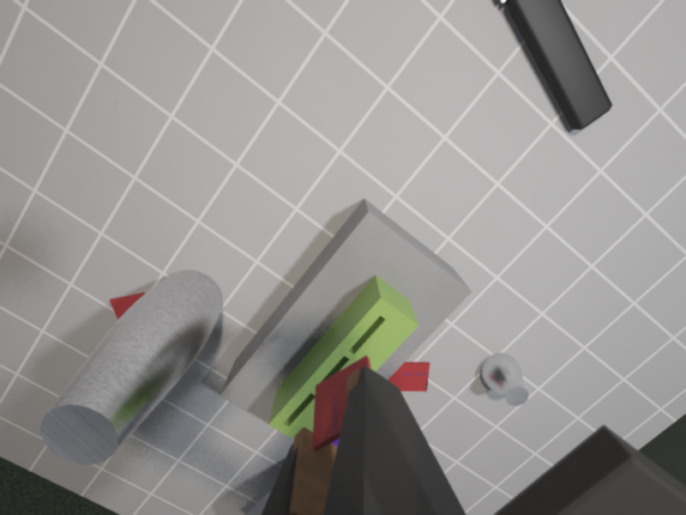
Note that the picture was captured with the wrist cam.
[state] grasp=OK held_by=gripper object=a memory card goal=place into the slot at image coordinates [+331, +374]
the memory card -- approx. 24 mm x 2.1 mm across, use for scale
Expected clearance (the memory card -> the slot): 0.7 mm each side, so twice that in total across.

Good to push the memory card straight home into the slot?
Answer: Not yet. Twist the memory card 18.4 deg anticlockwise, as seen from its tail end. Shift the memory card 4.6 mm to the left and 32.1 mm away from the viewer. Then slide it straight in.
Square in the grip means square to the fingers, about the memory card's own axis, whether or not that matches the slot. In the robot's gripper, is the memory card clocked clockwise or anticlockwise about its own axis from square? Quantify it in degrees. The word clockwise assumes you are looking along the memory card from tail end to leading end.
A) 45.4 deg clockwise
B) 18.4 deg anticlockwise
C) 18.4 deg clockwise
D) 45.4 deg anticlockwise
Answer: C
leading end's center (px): (342, 371)
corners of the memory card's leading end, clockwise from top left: (315, 384), (366, 354), (369, 358), (318, 388)
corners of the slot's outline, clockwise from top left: (344, 355), (349, 359), (320, 392), (314, 388)
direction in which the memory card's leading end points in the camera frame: [-0.03, -0.32, 0.95]
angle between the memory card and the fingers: 1.8 deg
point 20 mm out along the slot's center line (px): (331, 399)
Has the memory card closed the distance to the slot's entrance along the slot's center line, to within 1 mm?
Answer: no
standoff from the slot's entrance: 43.0 mm
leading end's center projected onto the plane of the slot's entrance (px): (341, 319)
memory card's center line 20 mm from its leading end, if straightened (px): (342, 407)
